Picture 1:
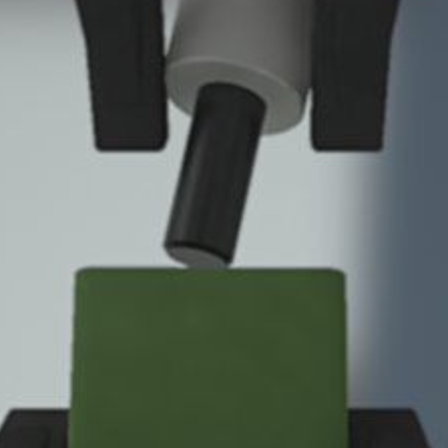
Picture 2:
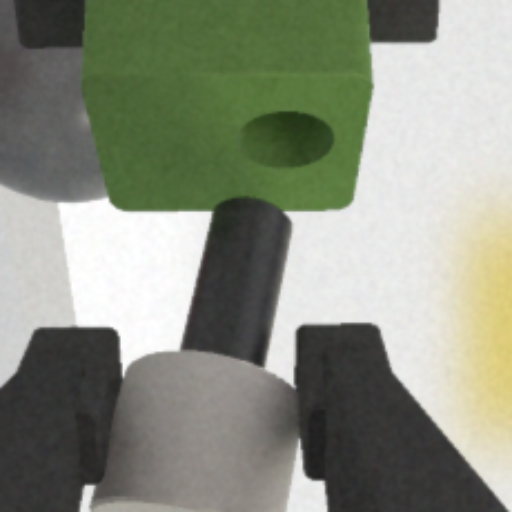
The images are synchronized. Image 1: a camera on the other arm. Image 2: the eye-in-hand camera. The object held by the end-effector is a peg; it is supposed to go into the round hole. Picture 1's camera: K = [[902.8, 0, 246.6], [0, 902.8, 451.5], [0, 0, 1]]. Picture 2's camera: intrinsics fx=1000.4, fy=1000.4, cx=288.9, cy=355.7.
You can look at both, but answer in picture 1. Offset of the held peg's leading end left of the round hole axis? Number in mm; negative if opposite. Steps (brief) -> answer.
Tip at (196, 259), round hole at (162, 298)
Gap along the axis ≈ 8.1 mm
Pushed straight in, it lands at (195, 310)
Its miss has a component of 33.3 px right
Scale that way ≈ 6.68 px/mm
Offset = 33.3 / 6.68 = 5.0 mm
=> -5.0

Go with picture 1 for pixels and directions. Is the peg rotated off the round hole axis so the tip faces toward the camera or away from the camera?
away

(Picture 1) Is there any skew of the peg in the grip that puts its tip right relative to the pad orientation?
no

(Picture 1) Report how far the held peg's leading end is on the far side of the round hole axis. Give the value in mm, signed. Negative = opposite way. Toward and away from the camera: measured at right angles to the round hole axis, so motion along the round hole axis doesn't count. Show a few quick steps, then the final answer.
Picture 1: tip at (196, 259), round hole at (162, 298)
Picture 2: tip at (253, 216), round hole at (285, 141)
Let g be the gap along the axis, d the offset away from picture 1's camera, and s the offset to the right in picture 1
s ≈ 5.0 mm
In picture 1 it looks 6.0 mm out along the axis: 0.95 g - 0.3 d + 0.01 s = 6.0
In picture 2 it looks 10.0 mm out along the axis: 0.82 g + 0.57 d + 0.02 s = 10.0
Solving: g = 8.1 mm, d = 5.7 mm
=> 5.7
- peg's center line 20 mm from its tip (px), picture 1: (223, 138)
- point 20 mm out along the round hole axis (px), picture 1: (165, 168)
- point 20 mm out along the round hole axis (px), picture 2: (290, 272)
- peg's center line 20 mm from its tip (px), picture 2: (225, 345)
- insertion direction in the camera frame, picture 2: [-0.03, -0.92, 0.39]
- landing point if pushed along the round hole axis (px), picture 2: (252, 166)
